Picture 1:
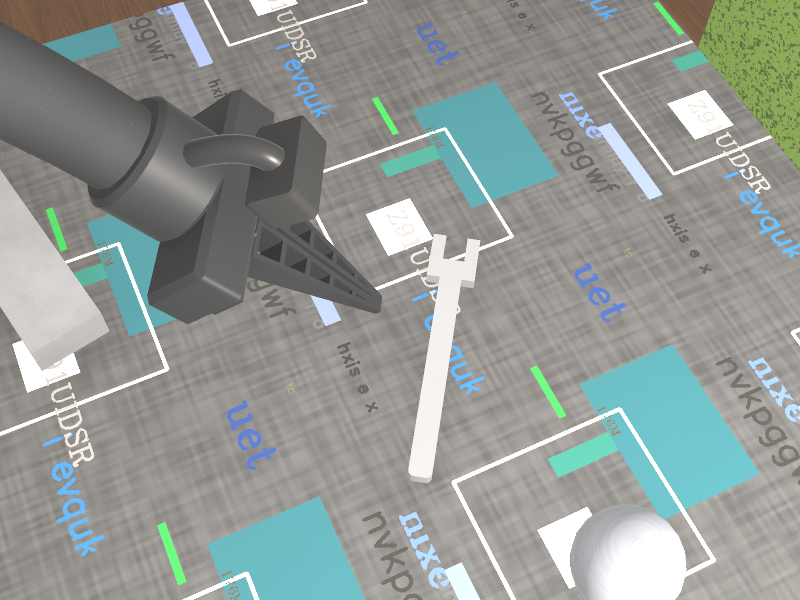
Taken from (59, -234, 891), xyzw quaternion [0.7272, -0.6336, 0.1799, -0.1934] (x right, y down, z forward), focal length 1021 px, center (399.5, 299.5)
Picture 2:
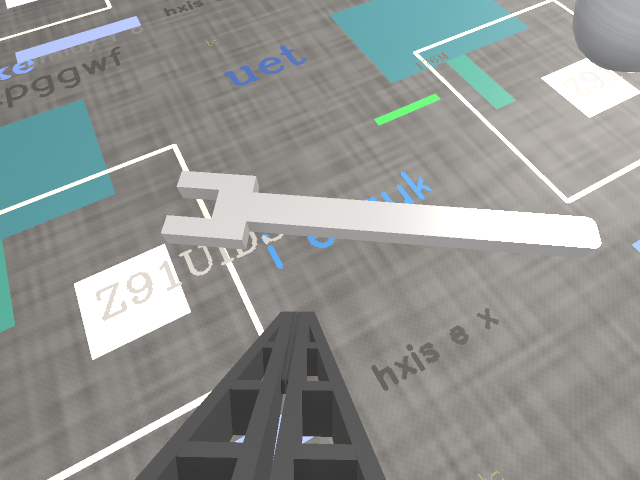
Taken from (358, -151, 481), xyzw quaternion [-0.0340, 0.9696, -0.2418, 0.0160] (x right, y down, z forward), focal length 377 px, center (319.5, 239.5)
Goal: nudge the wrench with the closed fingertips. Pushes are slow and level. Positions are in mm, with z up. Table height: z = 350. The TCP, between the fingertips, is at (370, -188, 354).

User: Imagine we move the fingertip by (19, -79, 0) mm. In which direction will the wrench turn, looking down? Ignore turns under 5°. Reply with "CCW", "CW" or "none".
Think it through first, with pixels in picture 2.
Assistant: The push goes from (297, 317) to (273, 139).
In picture 2, it goes mostly up.
The center of mass is at (357, 220).
The push's line passes left of the center of mass.
Pushing up, left of the center of mass, turns it clockwise.
Answer: CW
